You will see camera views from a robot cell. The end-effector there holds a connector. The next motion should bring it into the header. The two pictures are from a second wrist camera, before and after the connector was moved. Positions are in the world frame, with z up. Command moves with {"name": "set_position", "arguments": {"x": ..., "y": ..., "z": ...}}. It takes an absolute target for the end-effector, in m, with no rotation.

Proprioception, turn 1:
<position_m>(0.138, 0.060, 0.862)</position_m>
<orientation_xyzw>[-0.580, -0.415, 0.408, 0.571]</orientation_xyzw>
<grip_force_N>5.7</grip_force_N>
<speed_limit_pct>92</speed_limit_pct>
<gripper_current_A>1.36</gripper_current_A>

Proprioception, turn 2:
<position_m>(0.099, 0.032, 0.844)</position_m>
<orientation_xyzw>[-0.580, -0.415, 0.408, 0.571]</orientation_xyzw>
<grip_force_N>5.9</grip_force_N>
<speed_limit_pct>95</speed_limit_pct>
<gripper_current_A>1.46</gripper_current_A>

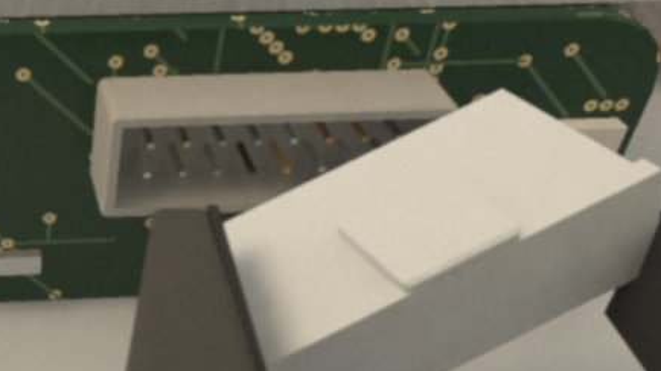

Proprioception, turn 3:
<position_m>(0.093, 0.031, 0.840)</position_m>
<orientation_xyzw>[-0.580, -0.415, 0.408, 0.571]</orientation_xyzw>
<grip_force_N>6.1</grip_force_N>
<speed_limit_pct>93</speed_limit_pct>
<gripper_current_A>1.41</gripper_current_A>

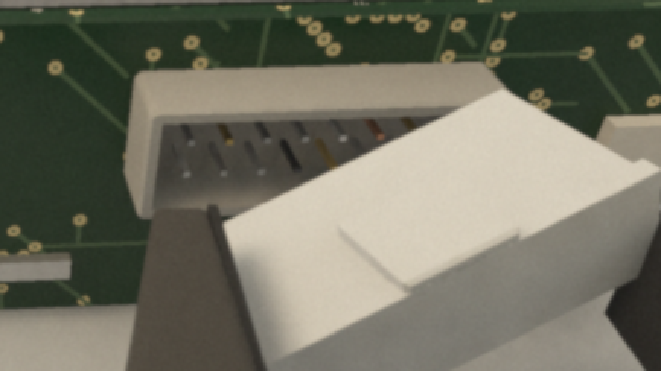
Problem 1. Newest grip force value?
6.1 N
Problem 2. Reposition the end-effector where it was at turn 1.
{"name": "set_position", "arguments": {"x": 0.138, "y": 0.060, "z": 0.862}}
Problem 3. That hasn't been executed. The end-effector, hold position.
{"name": "set_position", "arguments": {"x": 0.093, "y": 0.031, "z": 0.840}}
